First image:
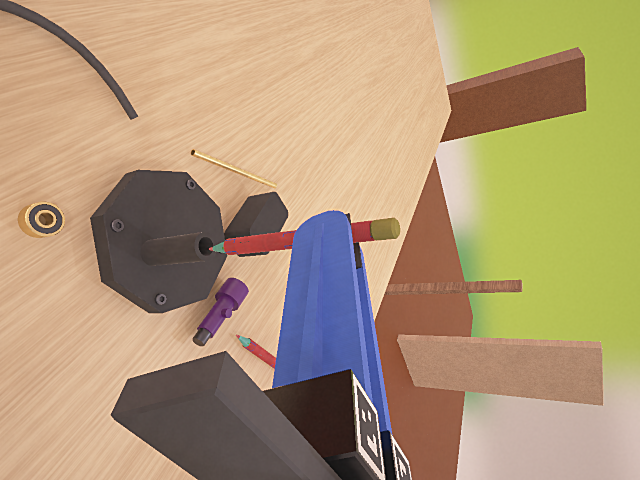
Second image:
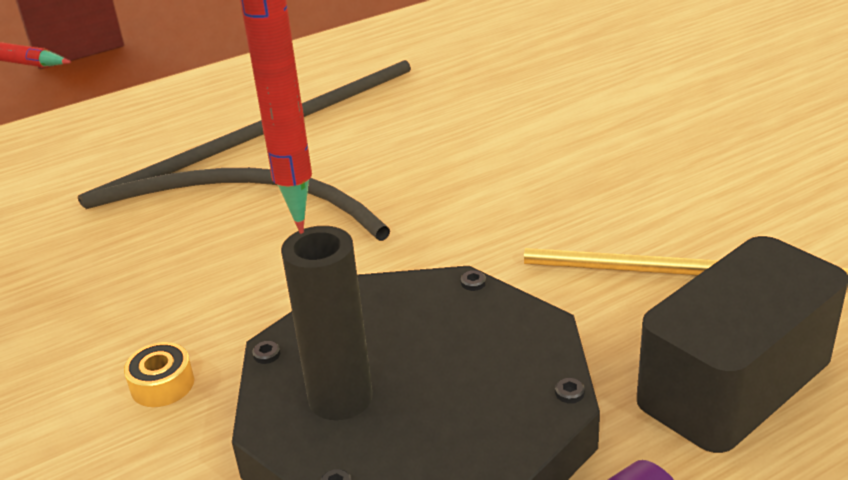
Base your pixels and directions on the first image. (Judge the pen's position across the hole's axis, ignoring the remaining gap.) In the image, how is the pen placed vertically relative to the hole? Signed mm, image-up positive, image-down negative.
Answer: -1.7 mm

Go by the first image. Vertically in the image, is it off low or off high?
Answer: Low

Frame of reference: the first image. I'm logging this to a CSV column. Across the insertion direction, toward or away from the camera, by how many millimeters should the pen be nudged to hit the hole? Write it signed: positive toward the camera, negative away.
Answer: -2.5
